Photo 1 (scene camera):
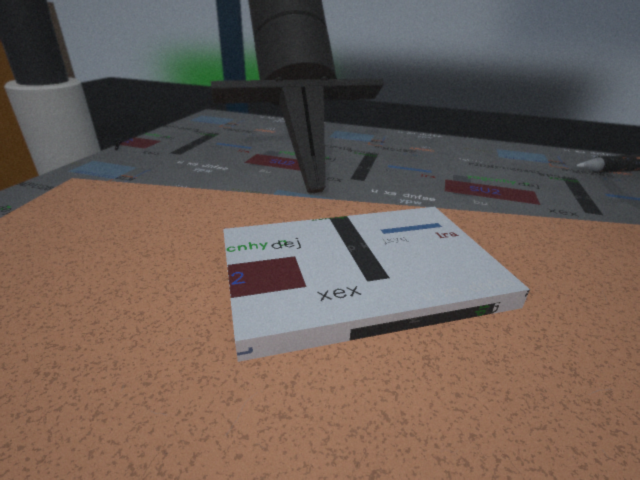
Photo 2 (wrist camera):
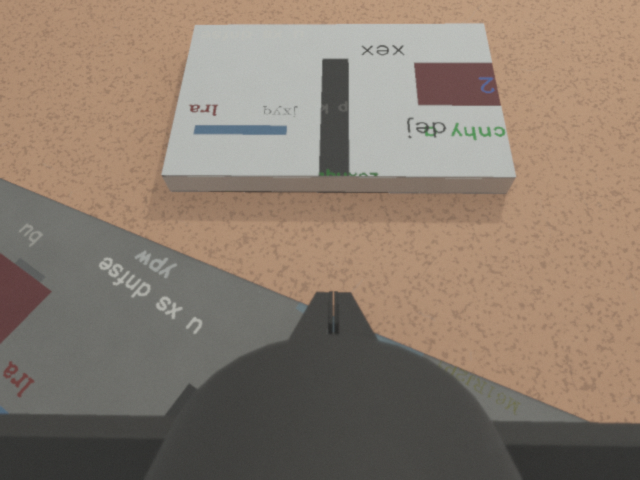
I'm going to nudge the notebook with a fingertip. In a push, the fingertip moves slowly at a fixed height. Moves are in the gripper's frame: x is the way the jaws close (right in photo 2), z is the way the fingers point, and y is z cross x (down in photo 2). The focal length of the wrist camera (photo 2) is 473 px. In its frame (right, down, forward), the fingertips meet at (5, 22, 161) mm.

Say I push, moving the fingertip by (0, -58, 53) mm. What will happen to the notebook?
It slides along with almost no turn.
